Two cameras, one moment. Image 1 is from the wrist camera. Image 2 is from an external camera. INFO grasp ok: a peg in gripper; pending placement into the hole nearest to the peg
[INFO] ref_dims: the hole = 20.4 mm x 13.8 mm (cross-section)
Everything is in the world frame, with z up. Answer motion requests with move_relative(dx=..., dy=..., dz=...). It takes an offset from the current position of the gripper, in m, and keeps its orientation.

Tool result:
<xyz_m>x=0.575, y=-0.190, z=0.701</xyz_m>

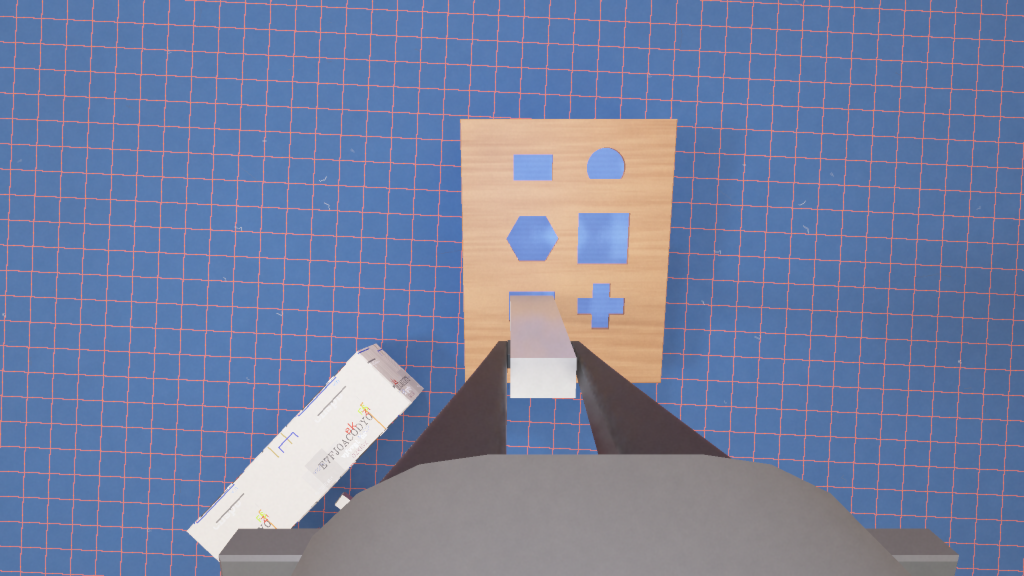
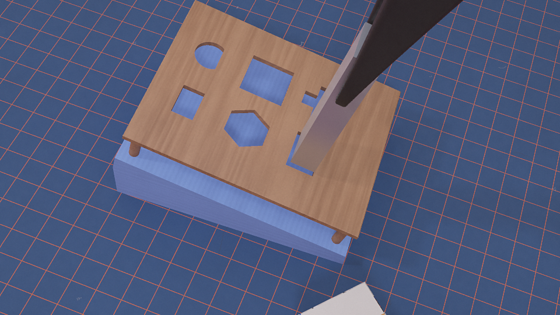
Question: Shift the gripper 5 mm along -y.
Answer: move_relative(dx=0.000, dy=-0.005, dz=0.000)
